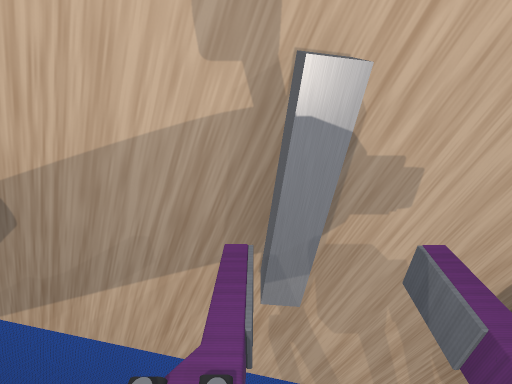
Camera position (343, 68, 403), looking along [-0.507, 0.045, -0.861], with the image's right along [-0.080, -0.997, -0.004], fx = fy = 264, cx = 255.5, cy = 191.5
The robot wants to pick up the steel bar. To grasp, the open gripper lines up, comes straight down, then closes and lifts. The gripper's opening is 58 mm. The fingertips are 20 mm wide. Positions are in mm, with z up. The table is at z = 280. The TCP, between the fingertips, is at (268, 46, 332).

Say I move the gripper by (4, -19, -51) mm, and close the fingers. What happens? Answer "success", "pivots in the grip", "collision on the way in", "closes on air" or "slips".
collision on the way in
